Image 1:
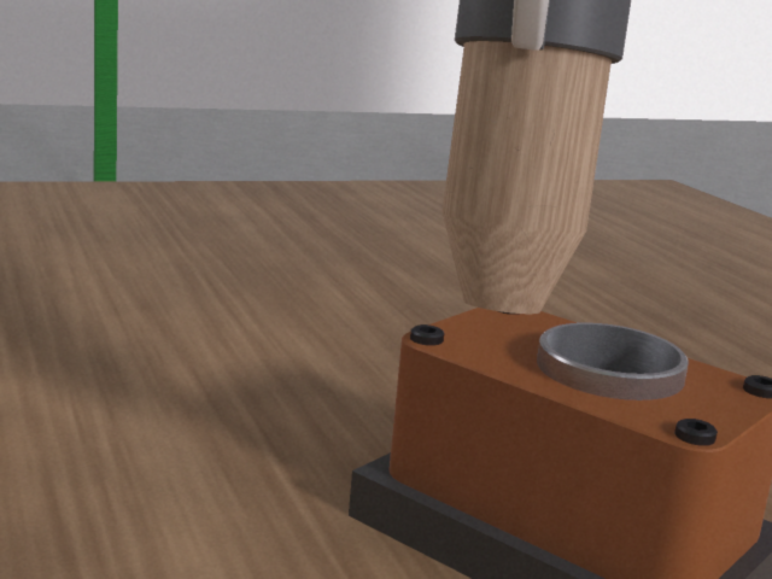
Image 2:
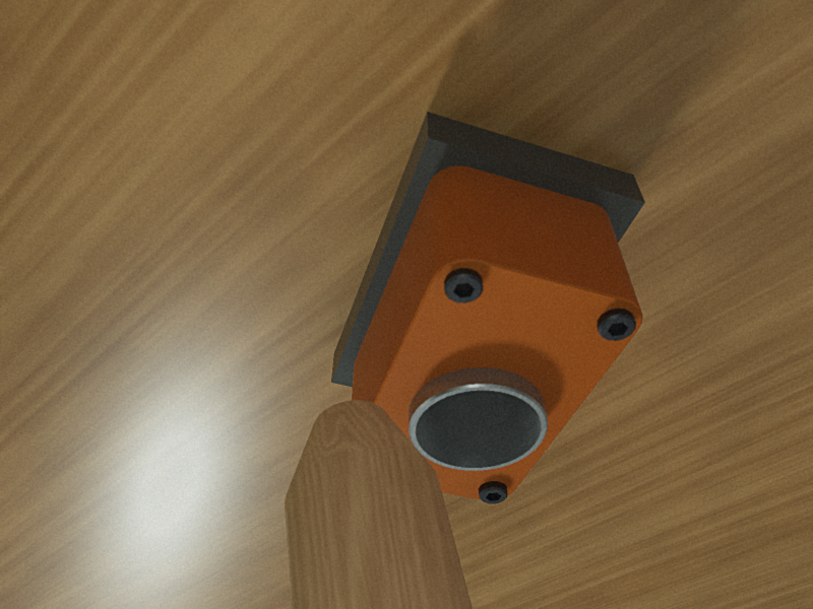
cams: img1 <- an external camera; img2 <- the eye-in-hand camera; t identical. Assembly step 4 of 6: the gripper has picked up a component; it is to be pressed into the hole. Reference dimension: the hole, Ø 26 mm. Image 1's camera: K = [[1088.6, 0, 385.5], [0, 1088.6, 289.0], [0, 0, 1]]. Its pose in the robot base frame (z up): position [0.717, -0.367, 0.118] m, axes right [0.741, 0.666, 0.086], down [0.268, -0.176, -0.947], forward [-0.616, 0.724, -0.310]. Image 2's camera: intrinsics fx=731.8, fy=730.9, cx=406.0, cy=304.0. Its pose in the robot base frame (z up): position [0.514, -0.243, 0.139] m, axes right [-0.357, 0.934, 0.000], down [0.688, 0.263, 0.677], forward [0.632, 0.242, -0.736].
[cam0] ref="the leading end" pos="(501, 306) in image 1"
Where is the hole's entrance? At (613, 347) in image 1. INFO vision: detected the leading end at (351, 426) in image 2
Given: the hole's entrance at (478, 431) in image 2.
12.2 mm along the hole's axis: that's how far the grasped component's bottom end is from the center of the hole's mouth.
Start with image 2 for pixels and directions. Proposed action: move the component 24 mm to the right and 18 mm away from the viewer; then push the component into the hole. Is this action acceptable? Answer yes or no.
No. Tilt the component's rear end 10.6 degrees to the left, pivoting on its leading end. Then make that move, and guide it straight in.
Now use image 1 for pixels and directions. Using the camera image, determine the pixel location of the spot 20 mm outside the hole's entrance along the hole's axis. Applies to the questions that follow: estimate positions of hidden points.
(629, 249)
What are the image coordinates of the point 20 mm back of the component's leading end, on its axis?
(517, 193)
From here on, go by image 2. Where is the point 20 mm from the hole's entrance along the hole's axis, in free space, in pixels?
(485, 517)
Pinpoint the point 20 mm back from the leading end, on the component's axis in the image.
(367, 523)
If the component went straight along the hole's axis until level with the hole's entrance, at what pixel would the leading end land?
(354, 374)
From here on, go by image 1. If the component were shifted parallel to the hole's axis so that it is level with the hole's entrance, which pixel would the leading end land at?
(493, 370)
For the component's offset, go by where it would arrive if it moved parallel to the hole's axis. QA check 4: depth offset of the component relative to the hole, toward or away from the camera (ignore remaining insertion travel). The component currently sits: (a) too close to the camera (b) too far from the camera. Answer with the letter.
a
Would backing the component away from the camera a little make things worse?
No
